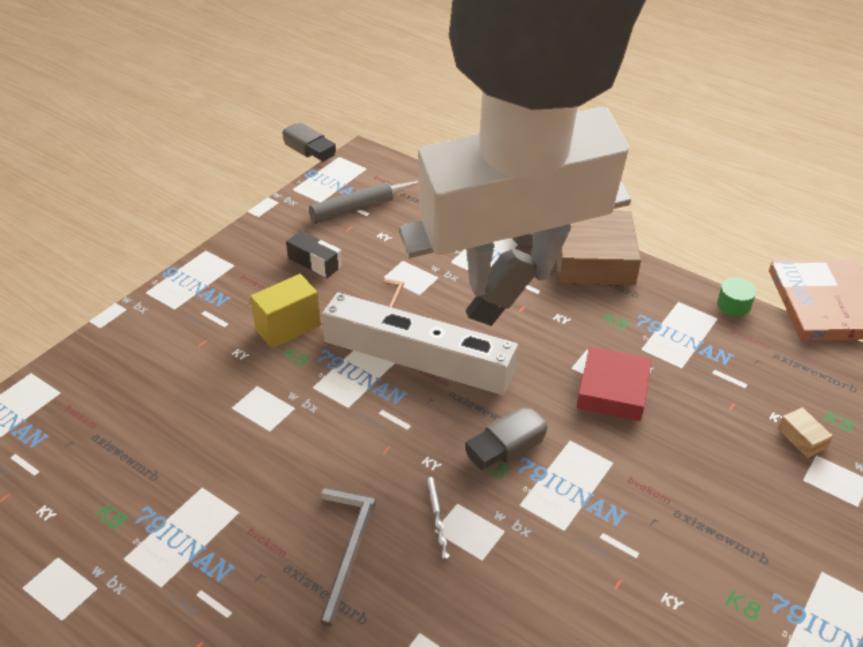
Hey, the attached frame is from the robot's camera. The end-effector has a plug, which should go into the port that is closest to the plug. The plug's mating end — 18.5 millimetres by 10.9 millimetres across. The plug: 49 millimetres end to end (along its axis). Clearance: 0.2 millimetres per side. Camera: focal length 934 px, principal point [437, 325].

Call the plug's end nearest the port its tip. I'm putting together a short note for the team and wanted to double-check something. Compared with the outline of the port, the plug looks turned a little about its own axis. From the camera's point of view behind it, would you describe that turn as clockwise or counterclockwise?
Counterclockwise
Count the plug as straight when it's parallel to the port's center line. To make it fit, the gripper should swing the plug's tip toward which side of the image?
Right
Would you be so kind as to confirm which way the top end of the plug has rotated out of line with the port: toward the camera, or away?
Away
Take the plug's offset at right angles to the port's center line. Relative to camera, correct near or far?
Far
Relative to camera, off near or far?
Near
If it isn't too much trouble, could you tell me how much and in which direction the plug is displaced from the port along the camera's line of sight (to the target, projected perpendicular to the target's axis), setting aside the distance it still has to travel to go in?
3 mm toward the camera
